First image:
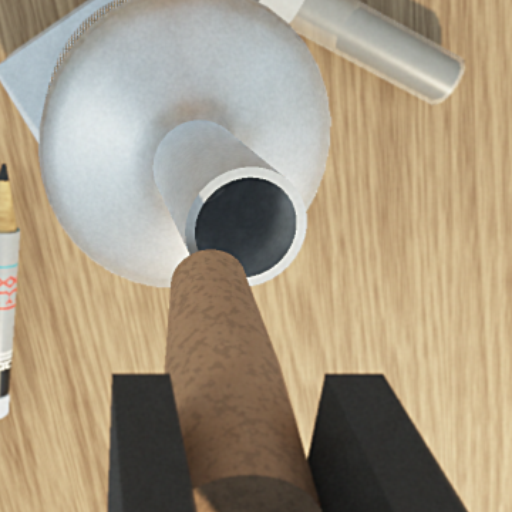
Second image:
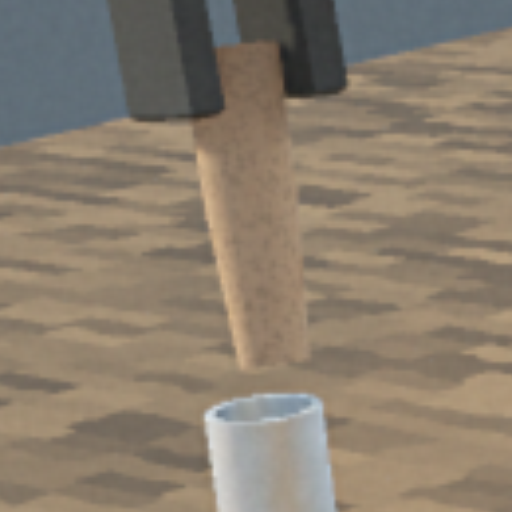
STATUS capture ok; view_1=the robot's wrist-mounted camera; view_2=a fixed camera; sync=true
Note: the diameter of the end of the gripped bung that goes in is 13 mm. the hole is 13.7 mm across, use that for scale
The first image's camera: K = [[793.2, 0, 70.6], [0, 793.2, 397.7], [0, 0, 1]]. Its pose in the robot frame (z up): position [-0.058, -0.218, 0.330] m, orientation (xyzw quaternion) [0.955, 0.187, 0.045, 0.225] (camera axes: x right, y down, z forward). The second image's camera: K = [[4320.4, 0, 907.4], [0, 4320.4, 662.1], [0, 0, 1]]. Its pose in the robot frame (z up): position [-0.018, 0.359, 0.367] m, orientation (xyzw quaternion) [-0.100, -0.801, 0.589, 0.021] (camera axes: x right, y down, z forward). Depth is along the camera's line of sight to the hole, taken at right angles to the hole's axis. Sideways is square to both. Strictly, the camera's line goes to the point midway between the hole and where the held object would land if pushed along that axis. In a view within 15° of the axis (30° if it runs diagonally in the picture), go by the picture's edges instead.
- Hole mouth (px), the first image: (245, 229)
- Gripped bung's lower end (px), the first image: (208, 283)
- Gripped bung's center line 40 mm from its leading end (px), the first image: (238, 495)
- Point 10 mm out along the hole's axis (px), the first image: (261, 249)
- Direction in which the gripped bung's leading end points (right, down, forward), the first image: [0.07, -0.61, 0.79]
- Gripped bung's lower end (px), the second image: (275, 364)
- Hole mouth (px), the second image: (263, 408)
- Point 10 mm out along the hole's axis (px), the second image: (254, 339)
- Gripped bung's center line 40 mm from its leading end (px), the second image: (233, 80)
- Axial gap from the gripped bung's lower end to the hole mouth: 4.3 mm
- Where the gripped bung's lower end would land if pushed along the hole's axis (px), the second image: (279, 393)
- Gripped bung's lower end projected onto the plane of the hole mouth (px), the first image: (203, 273)

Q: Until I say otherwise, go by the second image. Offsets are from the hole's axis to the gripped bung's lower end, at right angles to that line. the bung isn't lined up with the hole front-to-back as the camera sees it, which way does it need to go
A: forward, toward the camera

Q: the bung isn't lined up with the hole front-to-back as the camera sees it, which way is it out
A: back, away from the camera

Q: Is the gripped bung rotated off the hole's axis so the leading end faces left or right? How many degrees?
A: Right, 1°

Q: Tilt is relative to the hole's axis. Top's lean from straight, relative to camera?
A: 12° away from the camera.

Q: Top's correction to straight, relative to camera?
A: 12° toward the camera.

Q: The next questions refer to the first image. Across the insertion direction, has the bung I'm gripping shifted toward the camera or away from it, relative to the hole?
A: It has shifted away from the camera.

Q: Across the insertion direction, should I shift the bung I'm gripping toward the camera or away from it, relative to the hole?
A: I should shift it toward the camera.

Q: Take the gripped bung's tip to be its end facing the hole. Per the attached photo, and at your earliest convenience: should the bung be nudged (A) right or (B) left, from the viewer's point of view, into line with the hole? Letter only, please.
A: A

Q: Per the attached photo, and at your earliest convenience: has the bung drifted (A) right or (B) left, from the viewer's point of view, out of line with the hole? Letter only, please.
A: B
